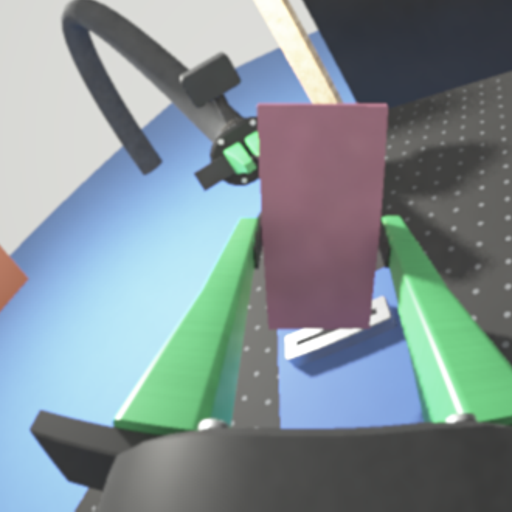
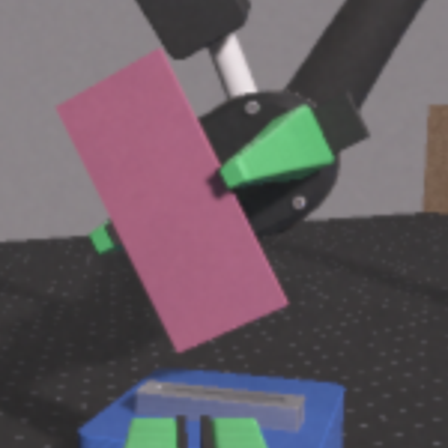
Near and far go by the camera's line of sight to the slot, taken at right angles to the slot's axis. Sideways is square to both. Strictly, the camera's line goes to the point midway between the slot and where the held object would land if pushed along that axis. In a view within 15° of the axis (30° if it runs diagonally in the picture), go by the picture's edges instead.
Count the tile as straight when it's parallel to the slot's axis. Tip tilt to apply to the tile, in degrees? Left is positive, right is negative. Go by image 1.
-28°
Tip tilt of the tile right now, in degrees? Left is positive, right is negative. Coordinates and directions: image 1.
+28°
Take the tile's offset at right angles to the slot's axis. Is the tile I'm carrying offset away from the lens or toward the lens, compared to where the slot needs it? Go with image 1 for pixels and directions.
It's offset toward the lens.
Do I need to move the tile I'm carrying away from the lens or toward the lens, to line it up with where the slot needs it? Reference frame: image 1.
I need to move it away from the lens.
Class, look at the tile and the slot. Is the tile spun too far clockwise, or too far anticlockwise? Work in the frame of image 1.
clockwise
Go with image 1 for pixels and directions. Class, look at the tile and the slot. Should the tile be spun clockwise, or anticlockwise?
anticlockwise
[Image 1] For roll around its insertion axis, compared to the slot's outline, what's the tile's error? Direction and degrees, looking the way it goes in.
Clockwise 3°
